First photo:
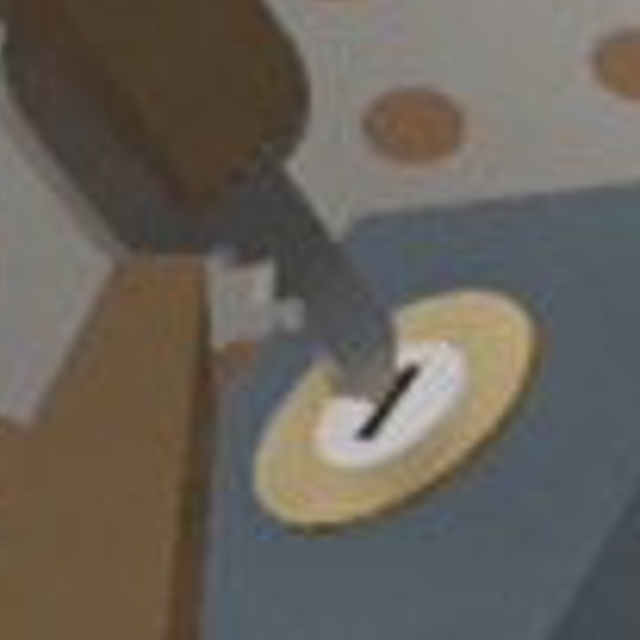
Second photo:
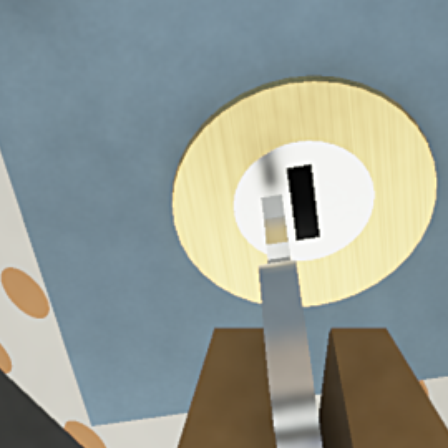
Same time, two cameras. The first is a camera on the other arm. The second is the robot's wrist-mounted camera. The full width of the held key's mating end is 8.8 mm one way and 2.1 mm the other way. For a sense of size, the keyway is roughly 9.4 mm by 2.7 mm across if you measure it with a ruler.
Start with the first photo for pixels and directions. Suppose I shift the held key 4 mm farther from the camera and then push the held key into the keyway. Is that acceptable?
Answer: Yes. It's already straight, so go ahead.
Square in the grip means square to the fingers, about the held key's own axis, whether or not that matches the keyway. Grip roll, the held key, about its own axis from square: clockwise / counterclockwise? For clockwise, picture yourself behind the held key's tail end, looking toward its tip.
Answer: Counterclockwise
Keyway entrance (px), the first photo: (388, 403)
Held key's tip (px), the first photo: (381, 391)
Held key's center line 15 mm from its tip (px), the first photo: (283, 258)
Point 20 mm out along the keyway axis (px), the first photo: (261, 230)
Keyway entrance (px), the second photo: (303, 203)
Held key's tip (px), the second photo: (274, 210)
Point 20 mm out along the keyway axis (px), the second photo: (322, 322)
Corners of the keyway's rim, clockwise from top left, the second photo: (285, 167), (312, 162), (320, 237), (295, 241)
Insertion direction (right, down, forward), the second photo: [0.00, -0.71, 0.71]
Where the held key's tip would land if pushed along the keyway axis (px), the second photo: (271, 191)
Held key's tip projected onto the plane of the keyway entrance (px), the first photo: (402, 420)
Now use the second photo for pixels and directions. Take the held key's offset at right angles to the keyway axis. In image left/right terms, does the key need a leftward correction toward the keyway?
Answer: No
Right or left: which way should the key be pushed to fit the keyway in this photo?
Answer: It should be pushed to the right.
